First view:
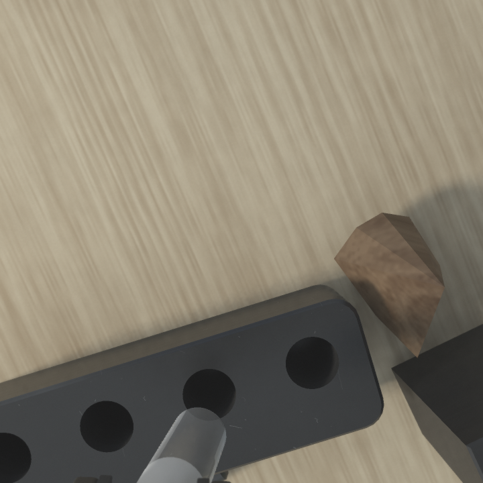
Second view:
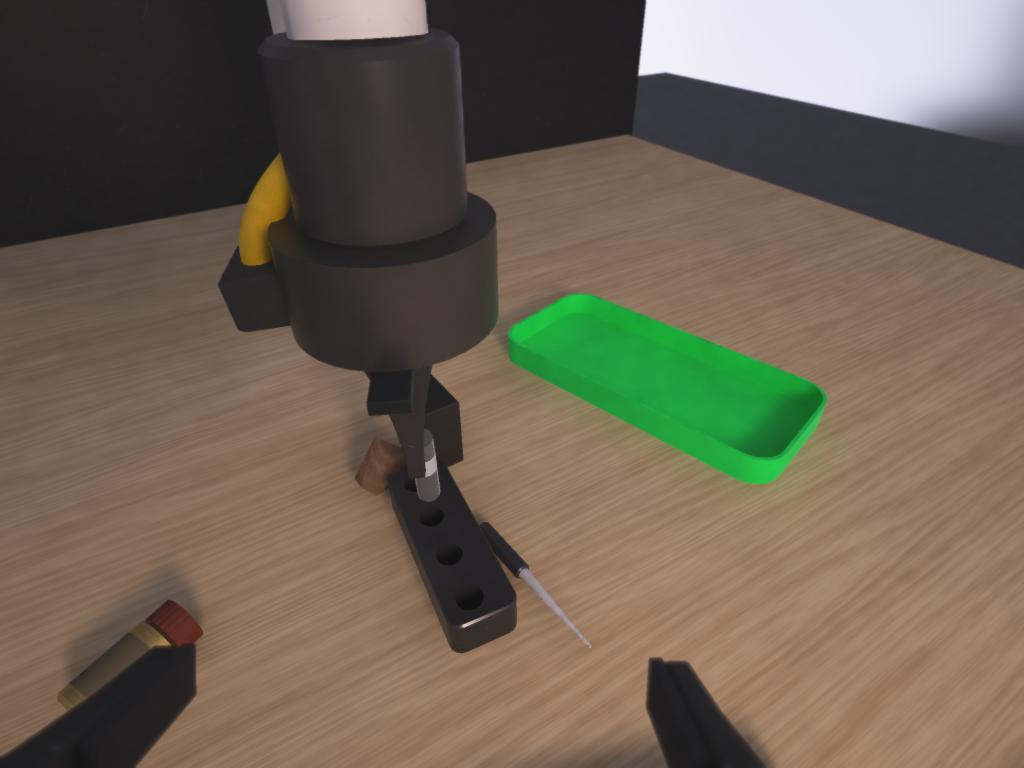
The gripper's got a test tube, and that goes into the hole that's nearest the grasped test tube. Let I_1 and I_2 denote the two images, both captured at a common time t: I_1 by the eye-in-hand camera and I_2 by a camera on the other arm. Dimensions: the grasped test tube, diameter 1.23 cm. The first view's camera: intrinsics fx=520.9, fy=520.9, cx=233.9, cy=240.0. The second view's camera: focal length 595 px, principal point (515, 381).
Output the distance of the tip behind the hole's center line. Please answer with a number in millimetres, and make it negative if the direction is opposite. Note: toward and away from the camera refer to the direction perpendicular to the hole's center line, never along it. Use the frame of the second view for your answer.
-2
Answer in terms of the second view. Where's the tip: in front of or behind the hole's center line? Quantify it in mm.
2 mm in front
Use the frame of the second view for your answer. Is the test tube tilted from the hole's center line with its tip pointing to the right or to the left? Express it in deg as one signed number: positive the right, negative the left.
1
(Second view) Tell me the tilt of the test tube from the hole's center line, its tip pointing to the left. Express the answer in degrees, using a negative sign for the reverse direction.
-1
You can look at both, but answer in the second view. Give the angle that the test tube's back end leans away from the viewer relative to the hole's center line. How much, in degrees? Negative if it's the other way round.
-9
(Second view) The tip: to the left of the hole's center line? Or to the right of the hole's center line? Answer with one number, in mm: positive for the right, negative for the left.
0
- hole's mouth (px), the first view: (209, 394)
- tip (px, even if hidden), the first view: (200, 432)
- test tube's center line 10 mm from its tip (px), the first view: (190, 453)
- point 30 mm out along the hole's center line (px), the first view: (205, 449)
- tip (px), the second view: (429, 493)
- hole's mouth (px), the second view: (431, 516)
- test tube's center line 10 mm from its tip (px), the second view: (427, 482)
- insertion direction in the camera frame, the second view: [0.00, 0.80, 0.59]
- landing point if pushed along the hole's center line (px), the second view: (432, 518)
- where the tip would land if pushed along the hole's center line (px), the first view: (203, 396)
